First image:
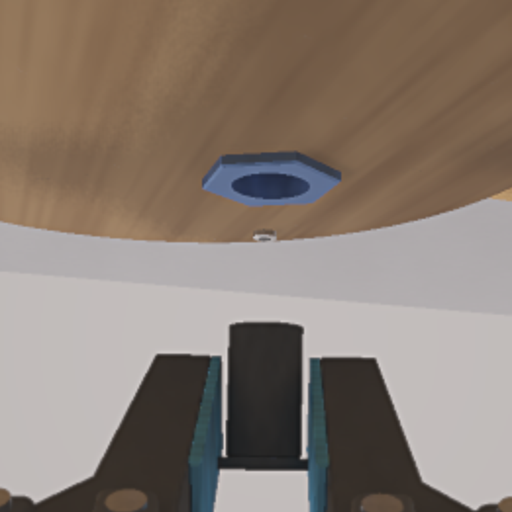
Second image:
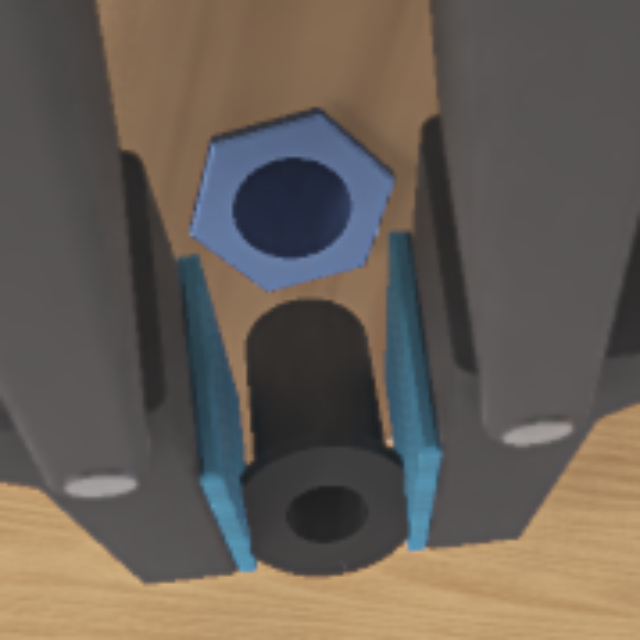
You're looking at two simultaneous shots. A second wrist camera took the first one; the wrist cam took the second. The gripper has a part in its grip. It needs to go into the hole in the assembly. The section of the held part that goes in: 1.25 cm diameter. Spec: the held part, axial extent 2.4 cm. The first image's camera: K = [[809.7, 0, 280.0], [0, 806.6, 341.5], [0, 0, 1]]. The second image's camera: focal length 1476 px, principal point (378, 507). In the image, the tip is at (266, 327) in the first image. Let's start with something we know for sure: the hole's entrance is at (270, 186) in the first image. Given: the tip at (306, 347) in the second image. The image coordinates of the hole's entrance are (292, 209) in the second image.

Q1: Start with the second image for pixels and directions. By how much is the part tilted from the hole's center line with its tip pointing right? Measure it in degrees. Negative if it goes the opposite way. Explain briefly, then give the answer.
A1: Tip at (306, 347)
20 mm back along its center line: (323, 487)
If it were straight, that would be at (325, 485)
The difference has a component of 1.5 px left
At about 10.91 px/mm, that's 1.5 / 10.91 = 0.1 mm
Its back end leans asin(0.1 / 20) = 0° that way
=> 0
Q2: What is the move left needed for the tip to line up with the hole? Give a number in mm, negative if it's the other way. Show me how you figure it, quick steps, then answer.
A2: Tip at (306, 347), hole at (292, 209)
Gap along the axis ≈ 24.4 mm
Pushed straight in, it lands at (288, 210)
Its miss has a component of 3.9 px left
Scale that way ≈ 8.89 px/mm
Offset = 3.9 / 8.89 = 0.4 mm
=> -0.4
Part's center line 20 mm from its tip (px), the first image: (263, 447)
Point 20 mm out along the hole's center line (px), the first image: (269, 301)
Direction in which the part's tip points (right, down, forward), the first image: [0.02, -0.99, 0.14]
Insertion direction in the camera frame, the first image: [0.01, -0.99, 0.14]
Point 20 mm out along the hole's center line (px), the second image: (307, 319)
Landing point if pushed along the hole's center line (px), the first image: (268, 186)
